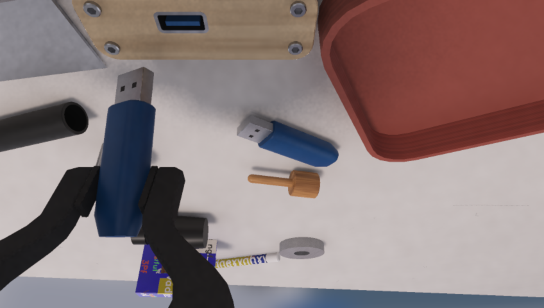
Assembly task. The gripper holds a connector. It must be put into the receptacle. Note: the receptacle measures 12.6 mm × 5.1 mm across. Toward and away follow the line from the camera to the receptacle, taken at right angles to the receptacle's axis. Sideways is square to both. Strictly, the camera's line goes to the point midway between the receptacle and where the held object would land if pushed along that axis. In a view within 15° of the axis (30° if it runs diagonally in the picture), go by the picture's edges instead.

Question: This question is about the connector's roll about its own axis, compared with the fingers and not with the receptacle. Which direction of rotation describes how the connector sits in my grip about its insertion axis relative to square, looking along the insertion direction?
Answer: Counterclockwise
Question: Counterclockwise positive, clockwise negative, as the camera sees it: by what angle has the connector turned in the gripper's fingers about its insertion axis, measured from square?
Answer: 28°
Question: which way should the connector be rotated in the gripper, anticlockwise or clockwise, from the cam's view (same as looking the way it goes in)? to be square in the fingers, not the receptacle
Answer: clockwise
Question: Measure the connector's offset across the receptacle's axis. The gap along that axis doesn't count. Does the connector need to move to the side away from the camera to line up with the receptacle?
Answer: No
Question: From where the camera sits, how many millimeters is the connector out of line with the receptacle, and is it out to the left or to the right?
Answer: 9 mm, to the left
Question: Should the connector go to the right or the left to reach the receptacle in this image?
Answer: The right
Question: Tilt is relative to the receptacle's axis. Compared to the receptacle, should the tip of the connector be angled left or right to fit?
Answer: Right.
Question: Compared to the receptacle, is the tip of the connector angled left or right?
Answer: Left.
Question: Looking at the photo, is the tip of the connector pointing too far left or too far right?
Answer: It's pointing too far left.
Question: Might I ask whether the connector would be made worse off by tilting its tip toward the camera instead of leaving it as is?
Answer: Yes
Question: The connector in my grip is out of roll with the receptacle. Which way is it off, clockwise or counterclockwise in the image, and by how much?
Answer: Counterclockwise, by 28°.
